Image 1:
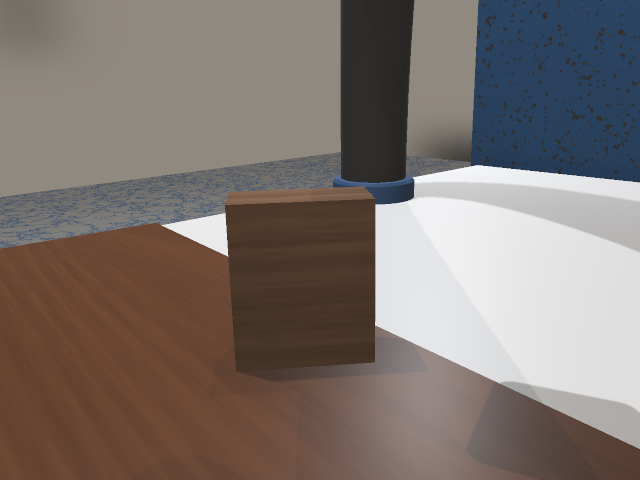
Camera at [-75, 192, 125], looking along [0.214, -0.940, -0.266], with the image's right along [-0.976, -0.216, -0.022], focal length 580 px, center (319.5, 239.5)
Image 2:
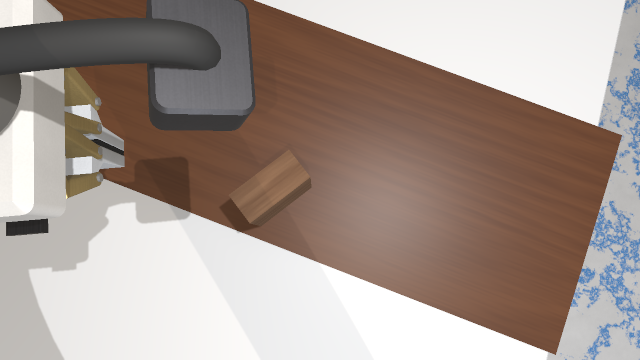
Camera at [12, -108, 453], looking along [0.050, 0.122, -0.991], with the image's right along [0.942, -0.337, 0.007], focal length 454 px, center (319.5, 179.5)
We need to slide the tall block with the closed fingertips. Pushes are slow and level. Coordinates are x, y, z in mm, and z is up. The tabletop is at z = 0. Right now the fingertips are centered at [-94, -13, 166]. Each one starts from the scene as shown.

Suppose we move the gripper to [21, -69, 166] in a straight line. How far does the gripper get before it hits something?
All the way

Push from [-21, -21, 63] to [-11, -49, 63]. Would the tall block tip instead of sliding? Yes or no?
Yes

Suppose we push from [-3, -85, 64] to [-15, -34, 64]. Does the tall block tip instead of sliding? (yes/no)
yes
